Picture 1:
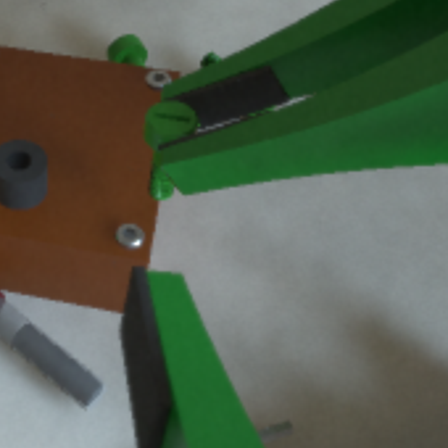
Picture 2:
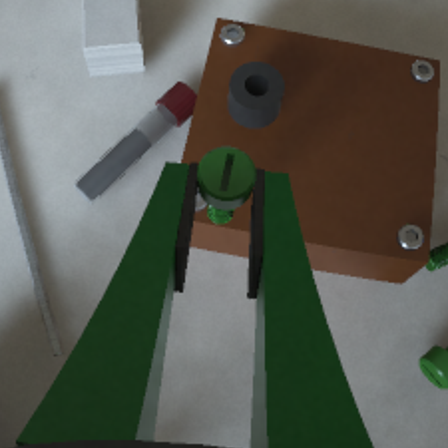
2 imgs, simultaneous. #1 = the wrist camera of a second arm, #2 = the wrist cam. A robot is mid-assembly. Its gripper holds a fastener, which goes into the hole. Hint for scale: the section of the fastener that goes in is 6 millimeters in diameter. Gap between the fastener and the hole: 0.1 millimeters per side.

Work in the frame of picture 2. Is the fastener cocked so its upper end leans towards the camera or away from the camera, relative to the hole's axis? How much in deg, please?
0.0°
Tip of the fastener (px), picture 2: (220,212)
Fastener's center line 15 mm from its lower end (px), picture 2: (224,189)
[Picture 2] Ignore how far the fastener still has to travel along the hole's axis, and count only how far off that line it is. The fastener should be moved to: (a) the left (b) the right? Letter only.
b
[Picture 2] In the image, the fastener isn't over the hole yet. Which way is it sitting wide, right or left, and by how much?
Left, 4.7 mm
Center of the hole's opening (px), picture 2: (257,85)
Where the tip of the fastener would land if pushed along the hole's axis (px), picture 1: (160,192)
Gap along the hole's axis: 0.2 mm
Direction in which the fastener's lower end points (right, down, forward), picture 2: [-0.09, 0.48, 0.87]
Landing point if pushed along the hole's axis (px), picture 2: (220,212)
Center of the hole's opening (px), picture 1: (19,160)
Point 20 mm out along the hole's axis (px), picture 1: (19,102)
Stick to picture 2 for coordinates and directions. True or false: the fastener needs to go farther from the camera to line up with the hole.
True
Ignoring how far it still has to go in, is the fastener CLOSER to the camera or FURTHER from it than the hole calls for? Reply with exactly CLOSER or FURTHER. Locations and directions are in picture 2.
CLOSER
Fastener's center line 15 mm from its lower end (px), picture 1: (167,147)
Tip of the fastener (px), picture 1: (160,191)
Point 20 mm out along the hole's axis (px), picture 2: (263,41)
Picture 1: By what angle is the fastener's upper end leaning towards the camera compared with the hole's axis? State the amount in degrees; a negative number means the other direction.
-1.5
